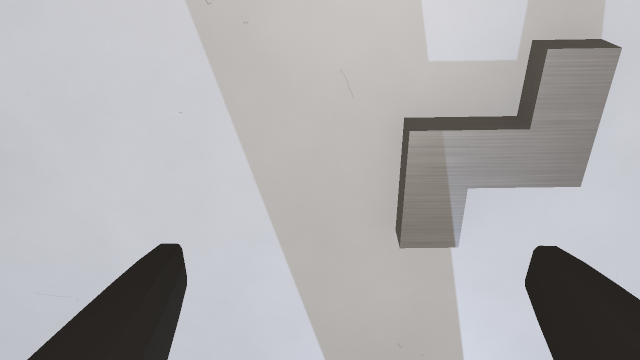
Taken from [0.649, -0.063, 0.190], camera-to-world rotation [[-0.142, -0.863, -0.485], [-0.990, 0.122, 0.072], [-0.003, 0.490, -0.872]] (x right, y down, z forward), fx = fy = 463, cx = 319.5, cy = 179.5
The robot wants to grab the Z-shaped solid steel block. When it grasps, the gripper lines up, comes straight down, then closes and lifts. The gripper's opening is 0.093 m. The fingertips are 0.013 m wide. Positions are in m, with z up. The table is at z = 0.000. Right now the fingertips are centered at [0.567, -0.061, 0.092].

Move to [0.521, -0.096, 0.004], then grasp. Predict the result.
It's held firmly, and lifts cleanly.

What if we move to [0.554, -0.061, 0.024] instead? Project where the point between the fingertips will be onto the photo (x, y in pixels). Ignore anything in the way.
[349, 182]

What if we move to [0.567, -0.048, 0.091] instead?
[308, 266]

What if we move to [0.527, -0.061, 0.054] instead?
[361, 280]

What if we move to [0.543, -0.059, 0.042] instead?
[349, 231]

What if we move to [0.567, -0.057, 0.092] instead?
[340, 265]

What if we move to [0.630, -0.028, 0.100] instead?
[159, 59]

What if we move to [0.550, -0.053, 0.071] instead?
[333, 265]

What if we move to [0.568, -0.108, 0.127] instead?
[604, 350]
